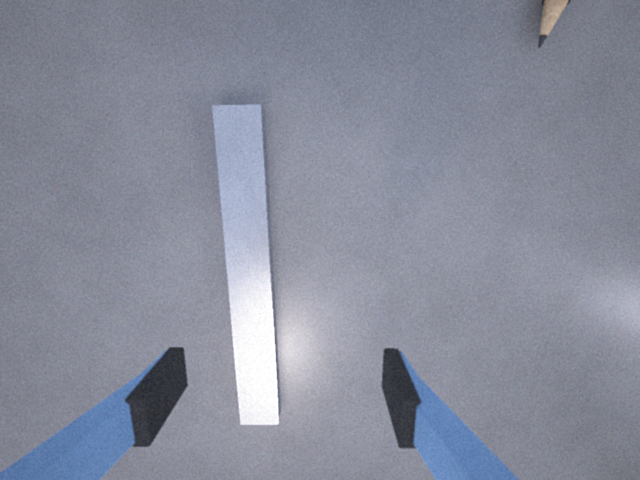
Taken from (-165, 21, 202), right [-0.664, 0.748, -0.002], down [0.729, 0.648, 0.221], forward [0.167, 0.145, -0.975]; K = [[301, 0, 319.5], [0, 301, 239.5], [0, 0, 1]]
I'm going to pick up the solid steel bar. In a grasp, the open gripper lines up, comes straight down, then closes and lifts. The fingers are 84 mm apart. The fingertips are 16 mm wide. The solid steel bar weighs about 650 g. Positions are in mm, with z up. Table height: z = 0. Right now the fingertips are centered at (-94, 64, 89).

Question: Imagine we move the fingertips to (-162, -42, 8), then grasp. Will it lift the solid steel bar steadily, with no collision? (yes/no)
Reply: no

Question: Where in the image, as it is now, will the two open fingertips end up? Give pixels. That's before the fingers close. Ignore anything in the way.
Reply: (168, 103) and (307, 103)
